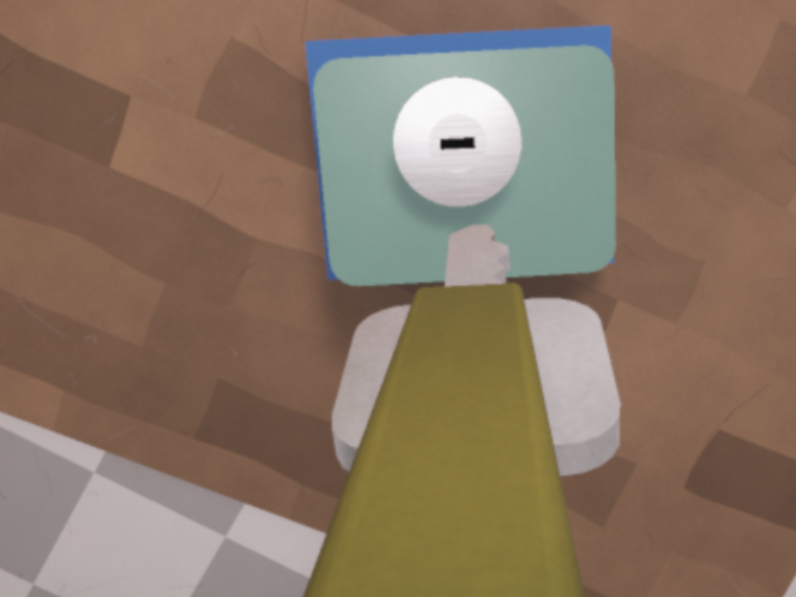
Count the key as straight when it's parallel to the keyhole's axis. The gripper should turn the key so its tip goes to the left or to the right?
So the tip goes to the left.

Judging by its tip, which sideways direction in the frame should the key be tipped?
Left

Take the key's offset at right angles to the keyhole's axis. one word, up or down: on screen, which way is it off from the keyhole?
down

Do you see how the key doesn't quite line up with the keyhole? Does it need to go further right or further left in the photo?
It needs to go further left.

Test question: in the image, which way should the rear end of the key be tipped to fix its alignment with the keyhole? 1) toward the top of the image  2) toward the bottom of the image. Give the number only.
1
